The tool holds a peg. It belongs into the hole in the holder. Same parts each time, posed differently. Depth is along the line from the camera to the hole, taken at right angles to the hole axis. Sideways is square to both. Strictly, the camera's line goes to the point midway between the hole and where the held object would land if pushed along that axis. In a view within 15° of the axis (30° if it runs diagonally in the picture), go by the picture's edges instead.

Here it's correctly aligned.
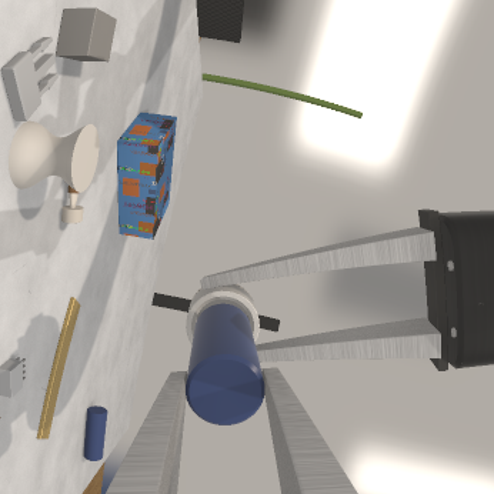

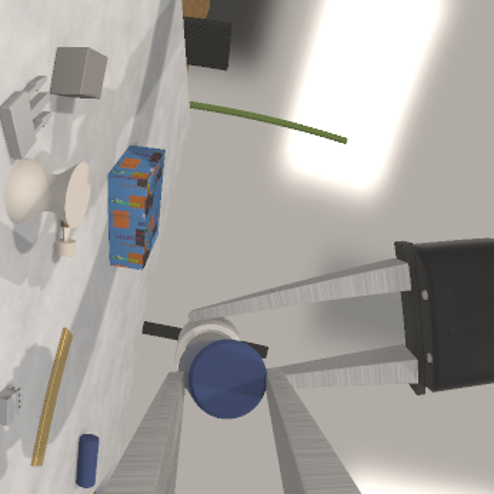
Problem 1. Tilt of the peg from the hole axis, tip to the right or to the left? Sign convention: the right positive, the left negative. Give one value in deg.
-7

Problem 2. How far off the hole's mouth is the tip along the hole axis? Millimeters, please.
Hard to tell at this size: probably 7 to 31 mm. A closer look would help.

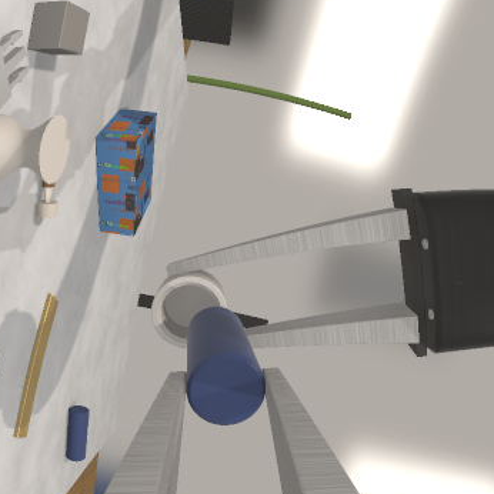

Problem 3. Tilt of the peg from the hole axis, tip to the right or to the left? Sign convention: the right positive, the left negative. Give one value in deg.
-2

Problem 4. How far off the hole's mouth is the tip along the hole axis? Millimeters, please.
Hard to tell at this size: probably 0 to 16 mm. A closer look would help.

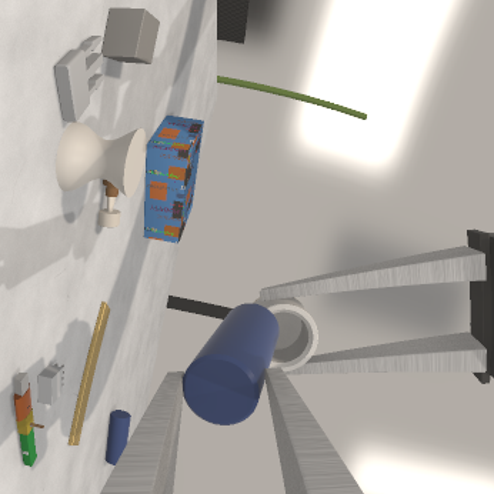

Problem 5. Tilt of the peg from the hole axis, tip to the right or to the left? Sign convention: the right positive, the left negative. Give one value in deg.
13
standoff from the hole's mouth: 5.7 mm
